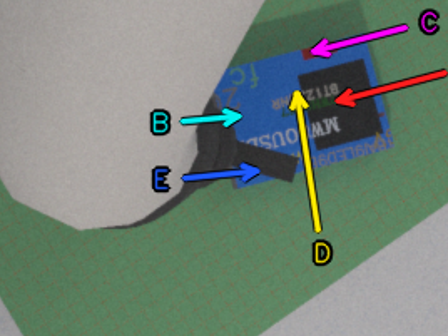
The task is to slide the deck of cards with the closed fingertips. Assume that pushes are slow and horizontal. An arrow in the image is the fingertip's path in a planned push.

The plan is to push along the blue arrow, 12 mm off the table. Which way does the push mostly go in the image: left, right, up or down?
right

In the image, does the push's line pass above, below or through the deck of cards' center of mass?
Below it

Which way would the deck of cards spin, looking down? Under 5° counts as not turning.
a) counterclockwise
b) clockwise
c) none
a
